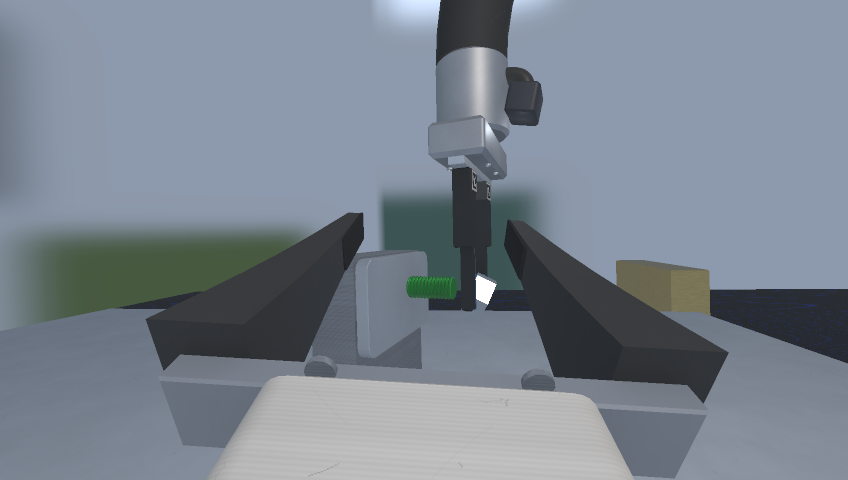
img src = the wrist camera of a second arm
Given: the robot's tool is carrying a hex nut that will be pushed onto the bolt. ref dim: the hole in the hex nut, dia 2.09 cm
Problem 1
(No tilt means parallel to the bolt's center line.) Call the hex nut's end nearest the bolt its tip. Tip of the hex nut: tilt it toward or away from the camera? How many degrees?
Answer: Away, 14.9°
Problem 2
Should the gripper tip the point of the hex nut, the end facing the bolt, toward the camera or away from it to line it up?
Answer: Away from it
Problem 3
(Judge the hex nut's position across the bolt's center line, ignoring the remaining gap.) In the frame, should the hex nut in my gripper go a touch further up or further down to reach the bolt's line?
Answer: up
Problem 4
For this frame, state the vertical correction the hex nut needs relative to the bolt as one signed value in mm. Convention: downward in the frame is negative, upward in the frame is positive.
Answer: +1.6 mm
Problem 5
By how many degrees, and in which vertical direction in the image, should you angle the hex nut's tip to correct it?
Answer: 24.4° down
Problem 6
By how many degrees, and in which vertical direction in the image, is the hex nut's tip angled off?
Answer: 24.4° up
